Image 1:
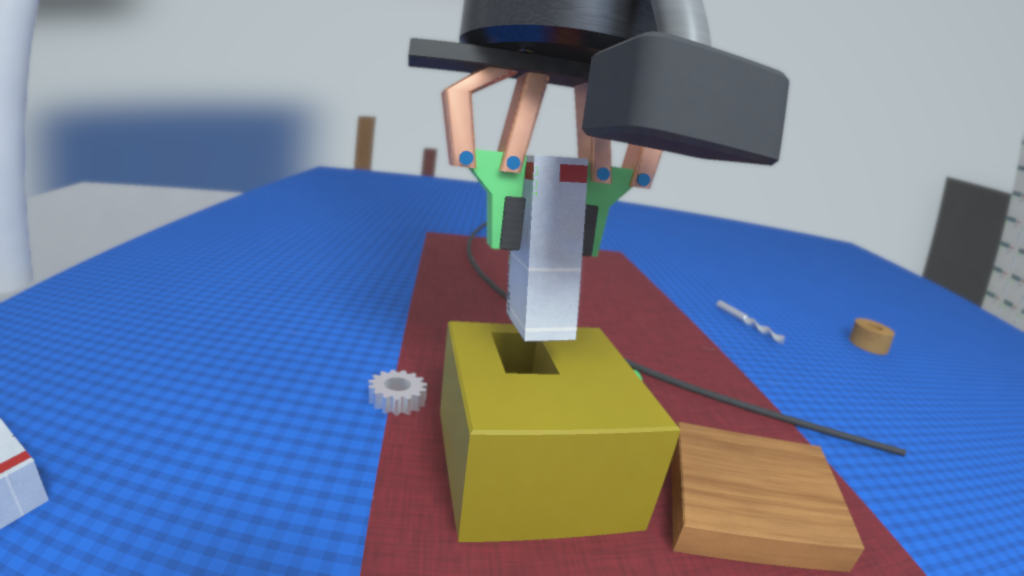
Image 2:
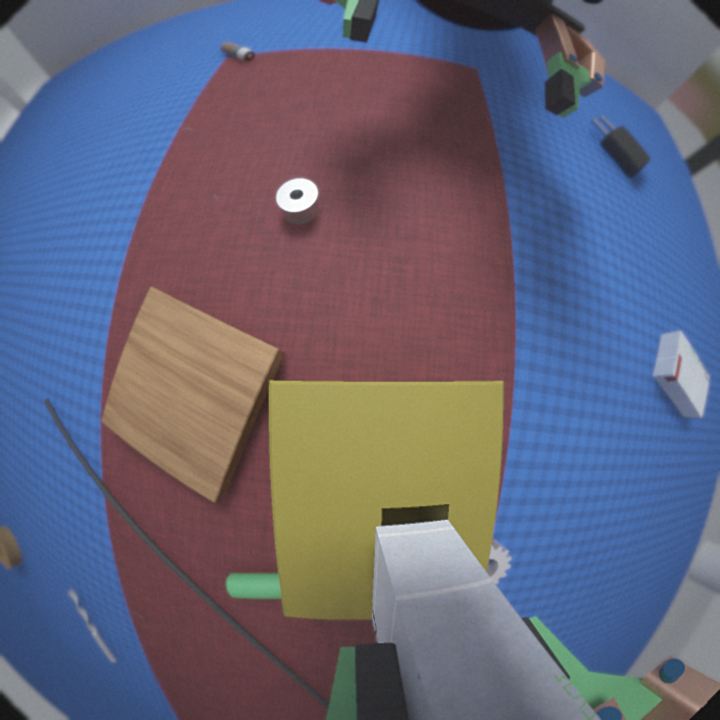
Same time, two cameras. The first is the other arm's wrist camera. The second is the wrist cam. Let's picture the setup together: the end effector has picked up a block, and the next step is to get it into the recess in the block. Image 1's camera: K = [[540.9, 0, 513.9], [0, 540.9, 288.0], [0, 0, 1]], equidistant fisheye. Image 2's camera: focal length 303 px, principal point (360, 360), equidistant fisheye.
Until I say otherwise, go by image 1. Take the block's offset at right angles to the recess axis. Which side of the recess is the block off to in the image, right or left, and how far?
Right, 4.1 mm
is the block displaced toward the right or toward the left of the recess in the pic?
toward the right
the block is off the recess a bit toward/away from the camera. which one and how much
toward, 1.1 mm
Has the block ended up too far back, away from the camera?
No
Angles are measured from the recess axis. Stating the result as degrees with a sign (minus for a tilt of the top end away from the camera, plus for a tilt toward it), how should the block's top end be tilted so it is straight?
+5°
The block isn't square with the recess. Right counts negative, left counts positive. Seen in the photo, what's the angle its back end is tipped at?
5°
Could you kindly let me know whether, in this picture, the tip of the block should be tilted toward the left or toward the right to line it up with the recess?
The tip should be tilted toward the left.
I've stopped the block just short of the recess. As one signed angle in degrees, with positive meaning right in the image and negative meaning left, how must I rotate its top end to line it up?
5°
